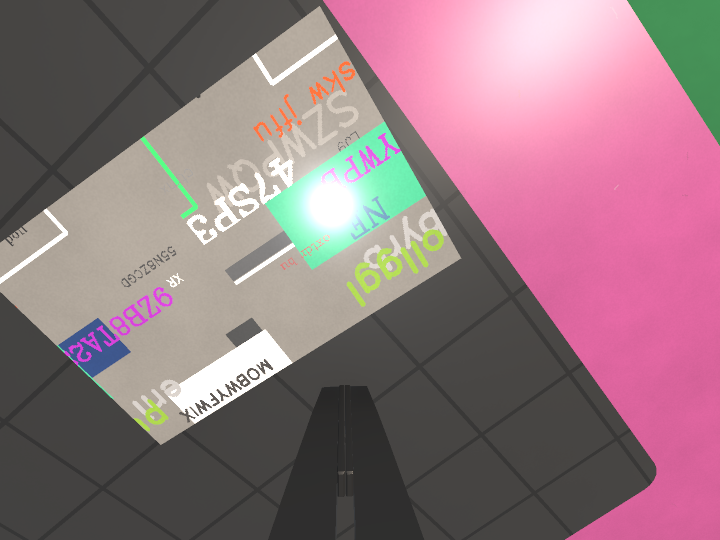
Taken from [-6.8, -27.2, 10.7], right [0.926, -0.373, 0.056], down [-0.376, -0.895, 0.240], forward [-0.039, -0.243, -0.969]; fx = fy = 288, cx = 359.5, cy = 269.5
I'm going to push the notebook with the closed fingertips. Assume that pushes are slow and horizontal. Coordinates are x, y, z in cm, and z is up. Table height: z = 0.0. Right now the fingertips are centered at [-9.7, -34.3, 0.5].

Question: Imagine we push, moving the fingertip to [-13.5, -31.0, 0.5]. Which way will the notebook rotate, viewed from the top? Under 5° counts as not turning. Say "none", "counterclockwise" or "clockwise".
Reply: clockwise

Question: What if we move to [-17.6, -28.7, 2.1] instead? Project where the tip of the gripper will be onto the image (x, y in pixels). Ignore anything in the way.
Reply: [46, 378]
